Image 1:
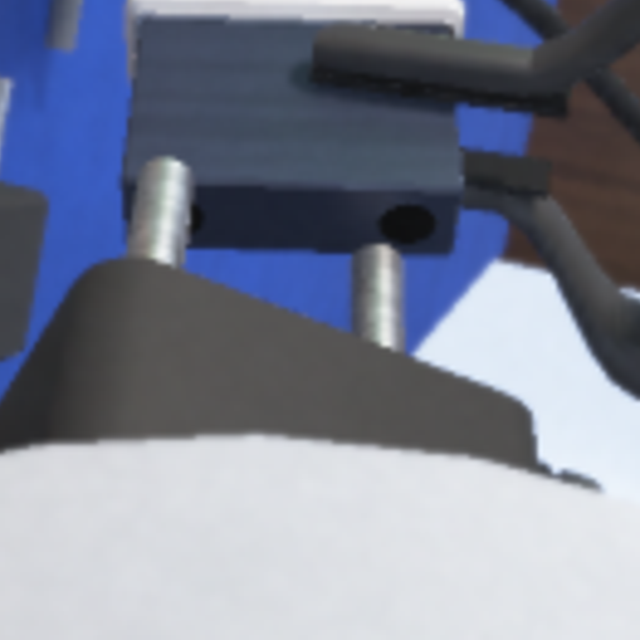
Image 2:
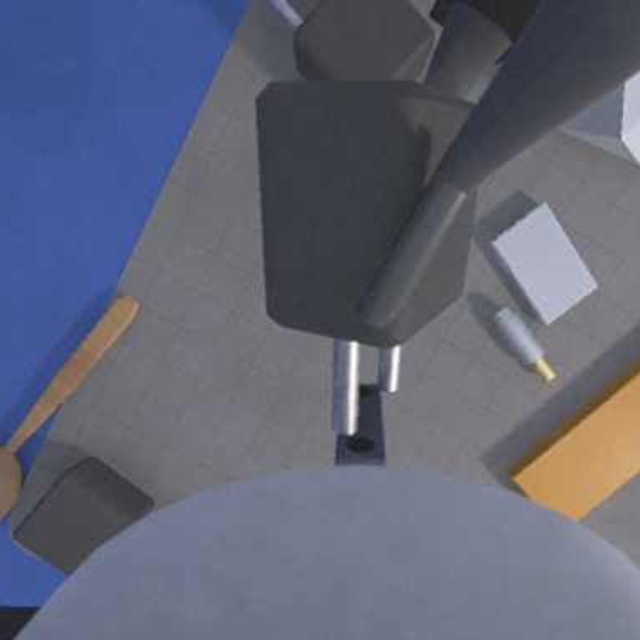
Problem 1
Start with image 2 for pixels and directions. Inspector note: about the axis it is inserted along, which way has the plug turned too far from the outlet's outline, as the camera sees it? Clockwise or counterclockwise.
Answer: clockwise
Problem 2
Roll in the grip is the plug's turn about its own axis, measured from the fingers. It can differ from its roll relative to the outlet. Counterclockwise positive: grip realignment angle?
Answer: +25.9°
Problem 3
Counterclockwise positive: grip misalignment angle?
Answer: -25.9°
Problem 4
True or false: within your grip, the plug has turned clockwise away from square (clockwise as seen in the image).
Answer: True
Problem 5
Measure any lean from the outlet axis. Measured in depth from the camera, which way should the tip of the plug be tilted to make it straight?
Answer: Away from the camera
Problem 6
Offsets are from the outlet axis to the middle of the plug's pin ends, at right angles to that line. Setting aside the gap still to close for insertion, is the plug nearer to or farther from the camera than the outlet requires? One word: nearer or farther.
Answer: farther
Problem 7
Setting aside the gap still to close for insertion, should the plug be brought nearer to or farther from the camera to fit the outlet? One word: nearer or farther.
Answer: nearer
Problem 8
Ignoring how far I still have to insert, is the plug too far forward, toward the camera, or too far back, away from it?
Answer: It's too far back.
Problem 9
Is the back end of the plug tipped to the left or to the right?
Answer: right
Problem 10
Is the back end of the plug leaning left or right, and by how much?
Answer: Right, 2.1°
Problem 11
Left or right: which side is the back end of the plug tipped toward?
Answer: Right
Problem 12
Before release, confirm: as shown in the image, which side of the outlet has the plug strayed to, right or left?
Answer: Right
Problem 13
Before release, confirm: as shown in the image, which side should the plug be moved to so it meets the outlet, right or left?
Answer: Left
